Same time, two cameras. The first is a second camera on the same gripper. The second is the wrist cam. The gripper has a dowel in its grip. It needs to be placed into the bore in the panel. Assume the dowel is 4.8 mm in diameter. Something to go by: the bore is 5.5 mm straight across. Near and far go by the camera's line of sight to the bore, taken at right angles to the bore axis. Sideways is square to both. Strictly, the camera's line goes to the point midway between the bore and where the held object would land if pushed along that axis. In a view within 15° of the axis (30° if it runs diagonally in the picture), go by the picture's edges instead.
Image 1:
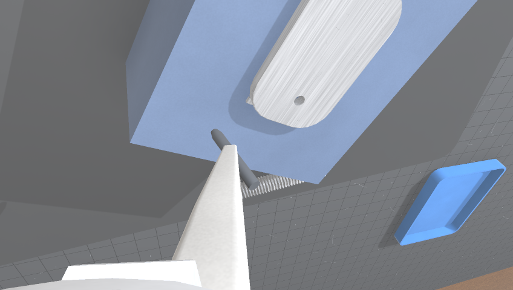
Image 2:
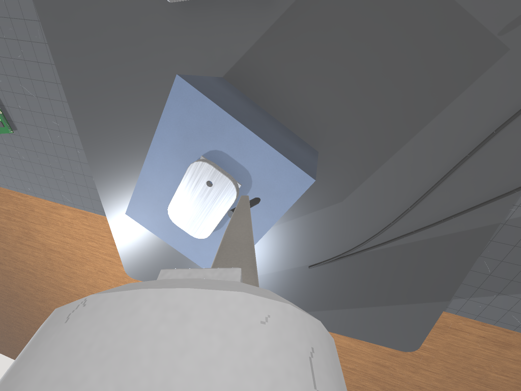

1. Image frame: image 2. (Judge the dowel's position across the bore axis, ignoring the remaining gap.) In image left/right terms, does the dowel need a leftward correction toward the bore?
Yes
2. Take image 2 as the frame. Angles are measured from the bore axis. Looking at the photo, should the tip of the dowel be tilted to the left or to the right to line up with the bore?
To the left.
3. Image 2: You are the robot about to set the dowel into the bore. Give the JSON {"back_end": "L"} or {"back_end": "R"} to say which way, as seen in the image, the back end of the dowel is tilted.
{"back_end": "L"}
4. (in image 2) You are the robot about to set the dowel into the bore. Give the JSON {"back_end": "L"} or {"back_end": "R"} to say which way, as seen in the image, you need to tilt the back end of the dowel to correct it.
{"back_end": "R"}
